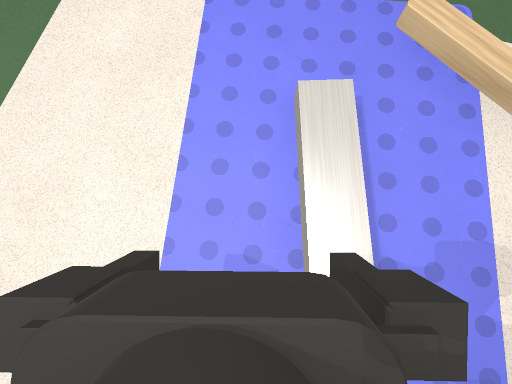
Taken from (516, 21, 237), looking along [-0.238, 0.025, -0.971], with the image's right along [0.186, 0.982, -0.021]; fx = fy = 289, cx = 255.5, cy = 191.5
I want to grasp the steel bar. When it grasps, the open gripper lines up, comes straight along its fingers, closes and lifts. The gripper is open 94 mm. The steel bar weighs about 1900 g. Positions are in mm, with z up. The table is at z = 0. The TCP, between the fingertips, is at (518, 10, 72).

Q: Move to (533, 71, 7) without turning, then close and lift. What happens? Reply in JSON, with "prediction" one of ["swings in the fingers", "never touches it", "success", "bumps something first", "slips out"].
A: {"prediction": "swings in the fingers"}

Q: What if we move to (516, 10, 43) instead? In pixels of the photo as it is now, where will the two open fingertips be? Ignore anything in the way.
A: (174, 264) and (318, 265)

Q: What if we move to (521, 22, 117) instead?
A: (151, 273) and (385, 276)
